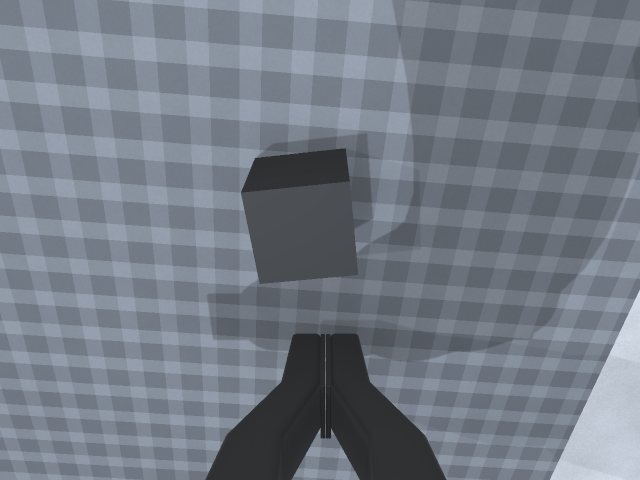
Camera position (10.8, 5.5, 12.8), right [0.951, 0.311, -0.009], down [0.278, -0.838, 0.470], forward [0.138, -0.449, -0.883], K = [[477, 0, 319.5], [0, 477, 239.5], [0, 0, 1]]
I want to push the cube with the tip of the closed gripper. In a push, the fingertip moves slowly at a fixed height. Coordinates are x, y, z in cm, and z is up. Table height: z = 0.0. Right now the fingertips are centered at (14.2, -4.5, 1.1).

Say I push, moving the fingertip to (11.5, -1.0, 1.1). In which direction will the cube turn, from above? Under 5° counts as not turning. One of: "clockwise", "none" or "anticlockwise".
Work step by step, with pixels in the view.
The push goes from (325, 359) to (274, 246).
In the view, it goes mostly up.
The center of mass is at (304, 213).
The push's line passes left of the center of mass.
Pushing up, left of the center of mass, turns it clockwise.
Answer: clockwise

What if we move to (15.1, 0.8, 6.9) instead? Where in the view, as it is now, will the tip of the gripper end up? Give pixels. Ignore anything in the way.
(484, 382)

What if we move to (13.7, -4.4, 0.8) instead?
(314, 347)
